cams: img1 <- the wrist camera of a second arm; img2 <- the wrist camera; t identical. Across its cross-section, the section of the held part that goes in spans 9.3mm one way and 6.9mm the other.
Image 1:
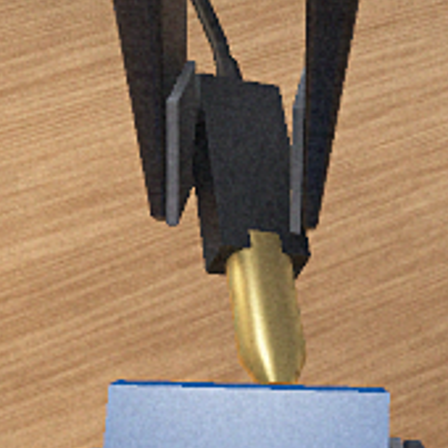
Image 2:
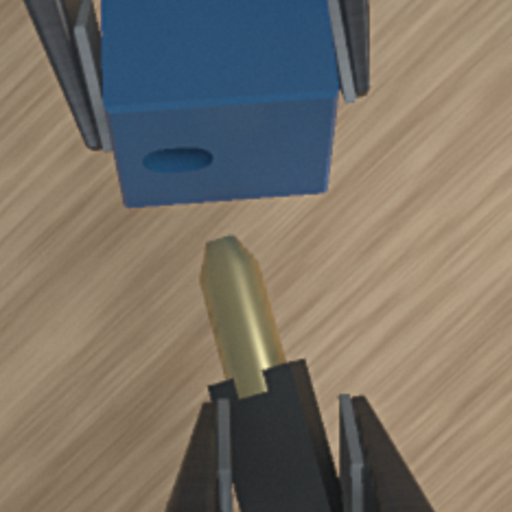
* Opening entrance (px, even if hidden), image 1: [313, 419]
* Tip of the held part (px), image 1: [277, 389]
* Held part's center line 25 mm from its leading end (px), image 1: [253, 232]
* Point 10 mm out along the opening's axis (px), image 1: [315, 337]
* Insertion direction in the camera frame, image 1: [-0.05, 0.90, -0.44]
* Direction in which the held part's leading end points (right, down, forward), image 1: [0.12, 0.73, -0.67]
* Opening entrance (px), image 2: [177, 160]
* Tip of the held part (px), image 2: [220, 239]
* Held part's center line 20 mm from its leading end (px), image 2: [257, 374]
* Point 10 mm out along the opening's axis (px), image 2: [181, 226]
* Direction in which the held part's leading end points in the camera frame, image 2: [-0.27, -0.93, 0.23]
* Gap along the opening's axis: 7 mm
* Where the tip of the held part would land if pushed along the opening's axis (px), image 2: [217, 196]
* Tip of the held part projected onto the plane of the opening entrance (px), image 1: [275, 443]
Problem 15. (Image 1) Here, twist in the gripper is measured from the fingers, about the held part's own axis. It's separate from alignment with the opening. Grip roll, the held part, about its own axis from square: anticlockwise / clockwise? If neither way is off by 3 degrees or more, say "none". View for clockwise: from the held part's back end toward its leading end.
Anticlockwise
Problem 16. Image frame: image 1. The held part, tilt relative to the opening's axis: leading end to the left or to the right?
Right
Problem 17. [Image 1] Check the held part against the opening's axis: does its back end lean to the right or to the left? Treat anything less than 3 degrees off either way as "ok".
Left
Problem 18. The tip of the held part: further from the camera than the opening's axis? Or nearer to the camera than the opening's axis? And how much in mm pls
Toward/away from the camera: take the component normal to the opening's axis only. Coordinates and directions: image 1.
13 mm further
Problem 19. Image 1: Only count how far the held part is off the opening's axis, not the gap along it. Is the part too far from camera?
Yes
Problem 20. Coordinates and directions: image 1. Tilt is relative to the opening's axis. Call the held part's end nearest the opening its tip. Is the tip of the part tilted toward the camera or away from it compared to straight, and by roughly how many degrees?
Toward the camera, 16.3°
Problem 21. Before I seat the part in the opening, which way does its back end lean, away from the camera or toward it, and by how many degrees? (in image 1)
Away from the camera, by 16.3 degrees.
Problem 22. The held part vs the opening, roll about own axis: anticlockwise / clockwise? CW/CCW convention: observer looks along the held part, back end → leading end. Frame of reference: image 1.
Anticlockwise
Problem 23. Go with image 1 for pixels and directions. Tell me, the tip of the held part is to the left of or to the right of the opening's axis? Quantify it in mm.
4 mm left
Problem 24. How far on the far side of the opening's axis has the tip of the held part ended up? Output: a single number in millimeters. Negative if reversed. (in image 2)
+13
